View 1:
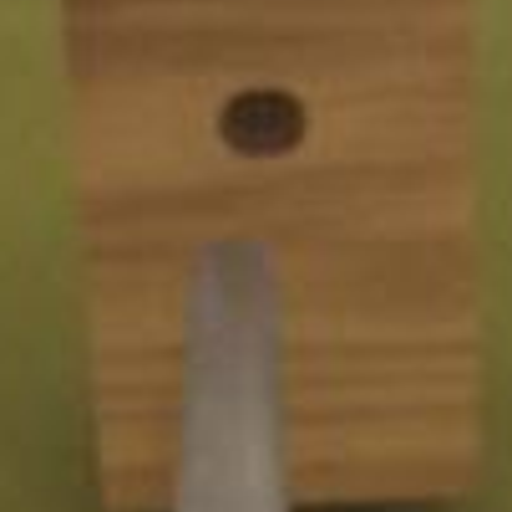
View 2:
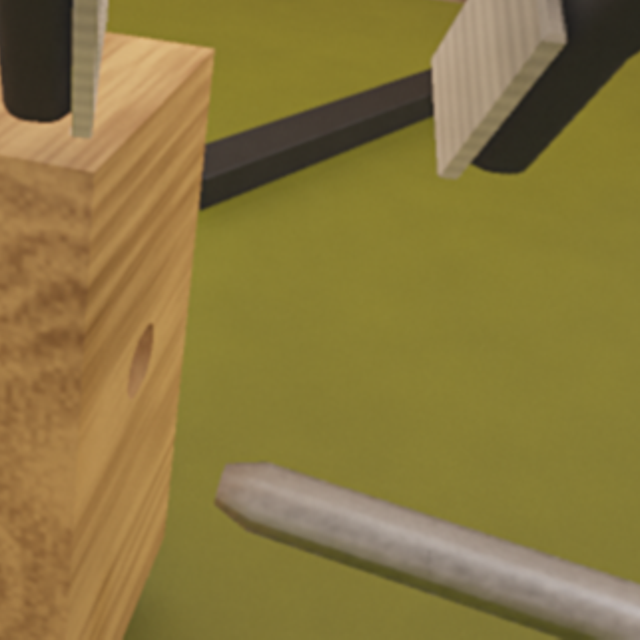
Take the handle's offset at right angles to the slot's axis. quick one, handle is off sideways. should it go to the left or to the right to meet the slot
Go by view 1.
to the right

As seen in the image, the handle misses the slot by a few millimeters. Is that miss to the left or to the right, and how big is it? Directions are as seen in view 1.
To the left, 3 mm

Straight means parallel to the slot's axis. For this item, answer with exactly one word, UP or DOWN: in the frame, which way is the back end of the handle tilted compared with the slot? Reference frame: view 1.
DOWN

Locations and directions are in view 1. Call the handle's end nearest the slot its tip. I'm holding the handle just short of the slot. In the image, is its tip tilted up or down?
Up

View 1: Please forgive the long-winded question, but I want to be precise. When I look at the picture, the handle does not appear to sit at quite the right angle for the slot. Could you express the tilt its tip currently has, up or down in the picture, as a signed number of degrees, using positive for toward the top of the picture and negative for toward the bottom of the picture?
+6°

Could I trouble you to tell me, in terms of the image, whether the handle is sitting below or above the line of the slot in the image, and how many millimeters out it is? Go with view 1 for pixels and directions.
Below, 11 mm

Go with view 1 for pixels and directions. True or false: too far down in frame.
True
